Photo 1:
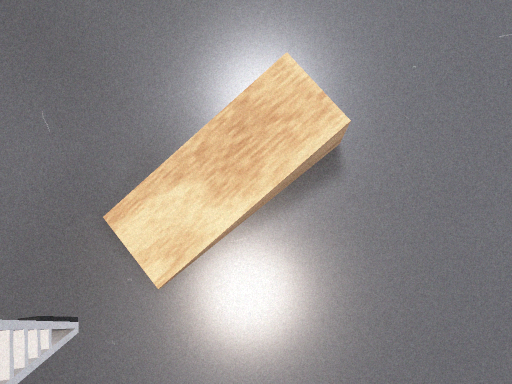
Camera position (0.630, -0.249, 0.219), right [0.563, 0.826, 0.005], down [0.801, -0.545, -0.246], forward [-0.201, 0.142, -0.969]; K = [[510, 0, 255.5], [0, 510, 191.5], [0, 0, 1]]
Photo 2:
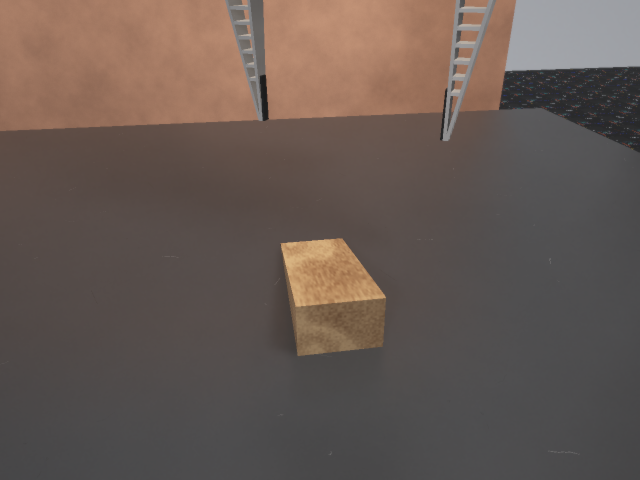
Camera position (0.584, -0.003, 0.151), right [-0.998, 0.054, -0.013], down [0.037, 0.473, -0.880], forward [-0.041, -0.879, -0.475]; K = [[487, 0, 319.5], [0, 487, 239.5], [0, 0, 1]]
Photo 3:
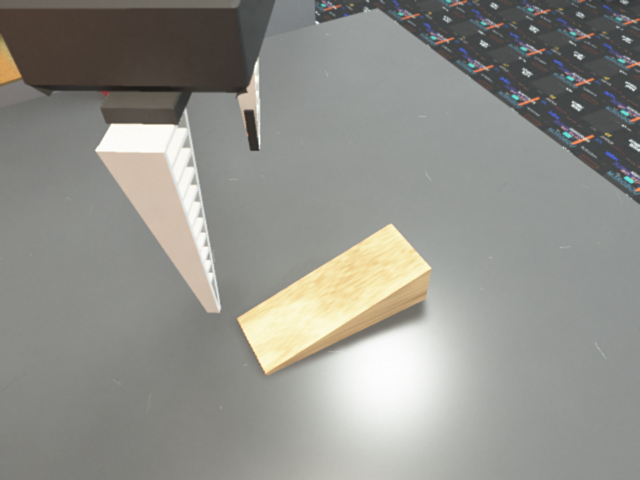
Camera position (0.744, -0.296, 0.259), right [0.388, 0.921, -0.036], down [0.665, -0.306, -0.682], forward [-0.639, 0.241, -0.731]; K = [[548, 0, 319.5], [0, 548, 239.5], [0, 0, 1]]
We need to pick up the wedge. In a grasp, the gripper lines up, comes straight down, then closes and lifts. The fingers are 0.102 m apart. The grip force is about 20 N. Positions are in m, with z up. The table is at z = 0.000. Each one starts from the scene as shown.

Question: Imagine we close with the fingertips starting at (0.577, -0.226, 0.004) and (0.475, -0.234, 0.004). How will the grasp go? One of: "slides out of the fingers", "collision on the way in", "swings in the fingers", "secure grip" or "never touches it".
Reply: collision on the way in

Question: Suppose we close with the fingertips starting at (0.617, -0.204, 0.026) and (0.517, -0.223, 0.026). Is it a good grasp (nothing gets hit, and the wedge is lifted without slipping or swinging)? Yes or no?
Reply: No

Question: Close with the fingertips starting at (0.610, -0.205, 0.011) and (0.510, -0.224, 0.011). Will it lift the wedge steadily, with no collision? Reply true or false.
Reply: true

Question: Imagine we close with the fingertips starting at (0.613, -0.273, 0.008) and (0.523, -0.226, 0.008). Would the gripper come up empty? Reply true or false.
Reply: true

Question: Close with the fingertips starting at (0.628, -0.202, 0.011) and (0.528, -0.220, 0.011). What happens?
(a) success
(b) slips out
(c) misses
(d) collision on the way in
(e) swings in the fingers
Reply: a

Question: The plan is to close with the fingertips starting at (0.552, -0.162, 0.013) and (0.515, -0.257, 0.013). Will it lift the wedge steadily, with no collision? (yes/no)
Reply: no

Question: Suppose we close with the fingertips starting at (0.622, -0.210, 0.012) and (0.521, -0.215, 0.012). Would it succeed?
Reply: Yes.

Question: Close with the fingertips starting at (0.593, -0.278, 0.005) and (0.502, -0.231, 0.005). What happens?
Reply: It slips out of the fingers as they lift.

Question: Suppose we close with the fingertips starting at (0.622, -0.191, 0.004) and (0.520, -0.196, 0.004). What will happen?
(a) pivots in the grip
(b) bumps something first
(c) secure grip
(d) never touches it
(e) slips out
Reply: c

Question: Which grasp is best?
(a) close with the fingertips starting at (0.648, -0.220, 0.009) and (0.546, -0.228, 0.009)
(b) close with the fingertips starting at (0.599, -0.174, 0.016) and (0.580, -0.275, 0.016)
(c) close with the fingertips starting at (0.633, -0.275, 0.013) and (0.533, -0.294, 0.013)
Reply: (a)
